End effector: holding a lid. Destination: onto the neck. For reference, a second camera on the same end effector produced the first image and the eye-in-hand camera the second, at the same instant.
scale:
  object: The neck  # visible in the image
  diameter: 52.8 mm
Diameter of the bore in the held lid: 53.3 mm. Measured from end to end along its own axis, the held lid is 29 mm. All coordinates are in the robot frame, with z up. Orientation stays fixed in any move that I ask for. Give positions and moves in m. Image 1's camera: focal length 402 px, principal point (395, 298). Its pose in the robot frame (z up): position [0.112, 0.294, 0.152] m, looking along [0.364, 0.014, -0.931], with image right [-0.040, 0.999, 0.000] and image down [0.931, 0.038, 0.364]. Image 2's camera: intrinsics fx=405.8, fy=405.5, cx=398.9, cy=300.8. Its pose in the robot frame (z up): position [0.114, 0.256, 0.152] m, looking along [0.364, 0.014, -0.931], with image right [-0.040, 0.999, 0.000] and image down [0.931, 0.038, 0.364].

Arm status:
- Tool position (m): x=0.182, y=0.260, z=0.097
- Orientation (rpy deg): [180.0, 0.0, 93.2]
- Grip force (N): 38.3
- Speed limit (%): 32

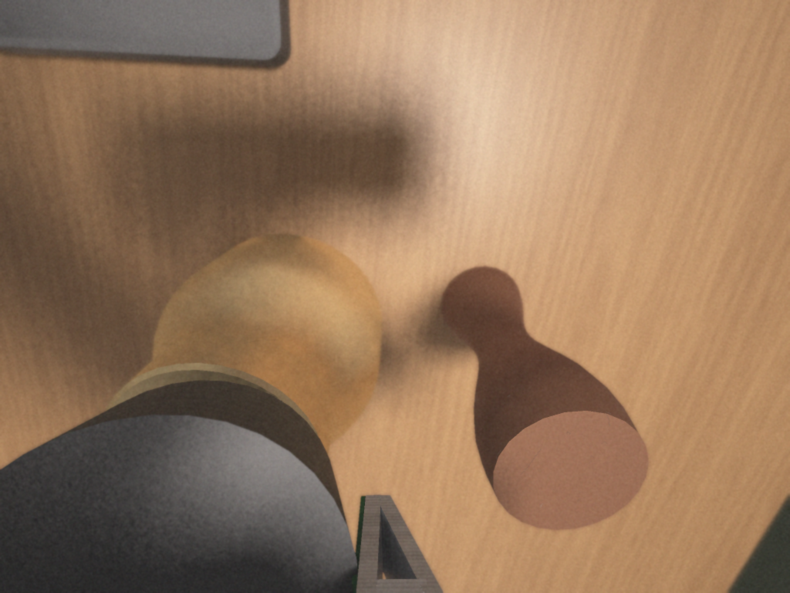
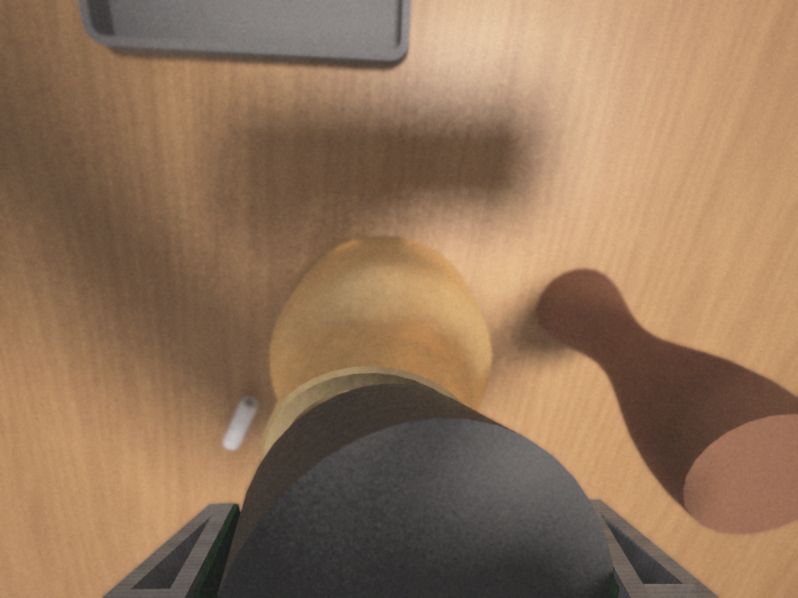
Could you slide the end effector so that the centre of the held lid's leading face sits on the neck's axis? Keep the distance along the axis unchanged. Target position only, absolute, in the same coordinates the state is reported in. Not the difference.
x=0.182, y=0.256, z=0.097
